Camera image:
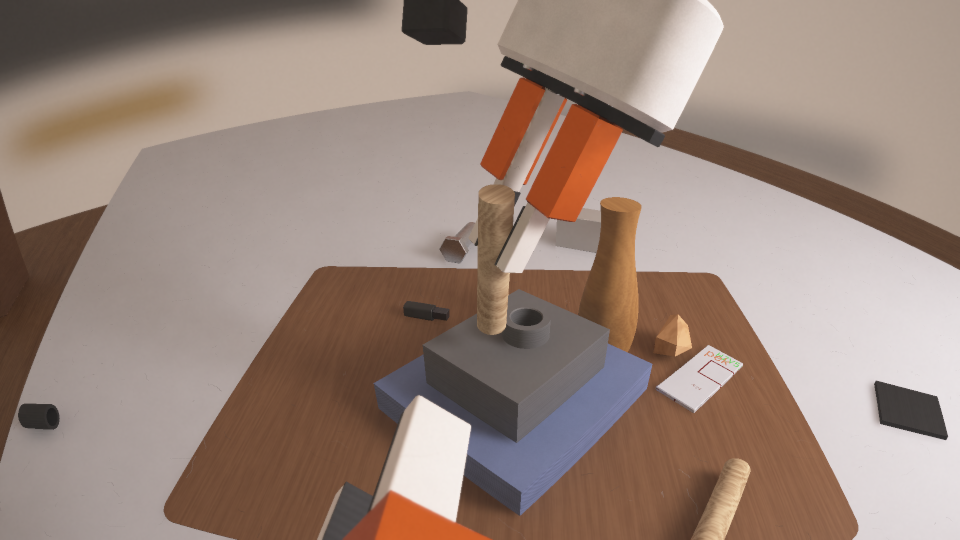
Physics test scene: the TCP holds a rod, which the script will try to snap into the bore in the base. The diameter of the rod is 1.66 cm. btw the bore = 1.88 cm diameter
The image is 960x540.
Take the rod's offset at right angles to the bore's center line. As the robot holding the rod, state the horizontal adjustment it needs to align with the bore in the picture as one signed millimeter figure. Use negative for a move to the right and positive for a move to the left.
-20.1 mm

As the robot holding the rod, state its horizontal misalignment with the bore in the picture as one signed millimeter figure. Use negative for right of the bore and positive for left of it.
+20.1 mm

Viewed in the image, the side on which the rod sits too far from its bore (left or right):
Left

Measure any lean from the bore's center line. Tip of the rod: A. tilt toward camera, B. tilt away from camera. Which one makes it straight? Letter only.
A

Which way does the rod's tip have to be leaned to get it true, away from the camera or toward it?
Toward

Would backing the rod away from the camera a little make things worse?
No

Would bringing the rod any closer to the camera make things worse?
Yes

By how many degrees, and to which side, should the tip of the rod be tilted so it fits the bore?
2° to the right

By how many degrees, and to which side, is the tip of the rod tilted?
2° to the left
